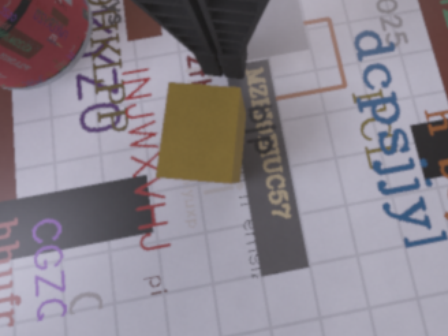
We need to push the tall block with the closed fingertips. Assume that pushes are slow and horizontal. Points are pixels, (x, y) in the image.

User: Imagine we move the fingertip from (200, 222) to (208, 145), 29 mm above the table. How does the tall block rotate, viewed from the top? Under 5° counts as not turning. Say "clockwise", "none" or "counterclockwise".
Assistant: none
